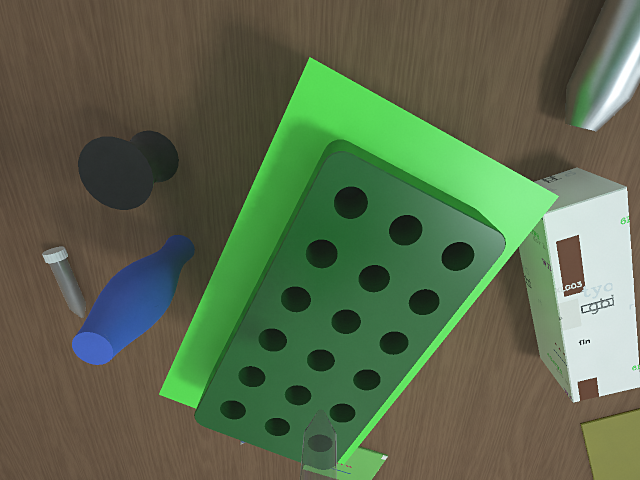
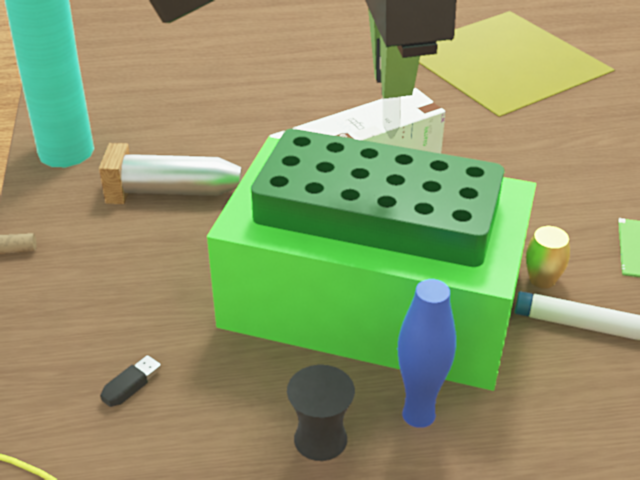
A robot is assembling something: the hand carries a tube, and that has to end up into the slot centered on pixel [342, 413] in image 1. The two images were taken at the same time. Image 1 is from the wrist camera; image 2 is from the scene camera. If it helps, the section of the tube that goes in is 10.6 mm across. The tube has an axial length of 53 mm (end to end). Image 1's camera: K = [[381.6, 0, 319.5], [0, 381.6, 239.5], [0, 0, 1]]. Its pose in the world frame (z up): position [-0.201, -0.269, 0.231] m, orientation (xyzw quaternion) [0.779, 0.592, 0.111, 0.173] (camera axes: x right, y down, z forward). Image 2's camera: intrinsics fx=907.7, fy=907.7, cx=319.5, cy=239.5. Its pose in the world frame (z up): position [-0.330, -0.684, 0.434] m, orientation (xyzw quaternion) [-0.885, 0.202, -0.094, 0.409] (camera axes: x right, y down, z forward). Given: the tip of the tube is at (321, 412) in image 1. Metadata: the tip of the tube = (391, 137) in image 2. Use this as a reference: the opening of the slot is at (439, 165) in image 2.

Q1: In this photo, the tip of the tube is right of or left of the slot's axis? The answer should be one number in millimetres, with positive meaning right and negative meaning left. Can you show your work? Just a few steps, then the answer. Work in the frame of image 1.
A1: Tip at (321, 412), slot at (342, 413)
Gap along the axis ≈ 30.7 mm
Pushed straight in, it lands at (323, 352)
Its miss has a component of 19.1 px left
Scale that way ≈ 2.28 px/mm
Offset = 19.1 / 2.28 = 8.4 mm
Answer: -8.4

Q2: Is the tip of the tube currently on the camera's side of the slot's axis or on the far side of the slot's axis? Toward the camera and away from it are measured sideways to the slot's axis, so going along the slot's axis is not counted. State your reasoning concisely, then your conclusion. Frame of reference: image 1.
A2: Image 1: tip at (321, 412), slot at (342, 413)
Image 2: tip at (391, 137), slot at (439, 165)
Let g be the gap along the axis, d the offset away from image 1's camera, and s the offset to the right in image 1
s ≈ -8.4 mm
In image 1 it looks -0.3 mm out along the axis: 0.74 g + 0.67 d + 0.02 s = -0.3
In image 2 it looks -29.5 mm across the axis (right is positive): 0.94 d - 0.34 s = -29.5
Solving: g = 31.0 mm, d = -34.4 mm
Answer: camera's side

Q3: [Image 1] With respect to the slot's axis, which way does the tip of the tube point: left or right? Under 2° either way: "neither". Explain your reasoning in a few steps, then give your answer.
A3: Tip at (321, 412)
20 mm back along its center line: (318, 464)
If it were straight, that would be at (319, 467)
The difference has a component of 0.4 px left
At about 3.35 px/mm, that's 0.4 / 3.35 = 0.1 mm
Its rear end leans asin(0.1 / 20) = 0° that way
Answer: neither
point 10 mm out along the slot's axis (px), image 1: (342, 432)
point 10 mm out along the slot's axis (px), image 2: (440, 152)
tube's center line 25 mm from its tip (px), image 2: (391, 101)
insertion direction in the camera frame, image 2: [0.00, 0.76, 0.65]
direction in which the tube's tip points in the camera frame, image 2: [0.05, 0.75, 0.66]
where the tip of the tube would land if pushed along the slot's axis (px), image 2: (388, 179)
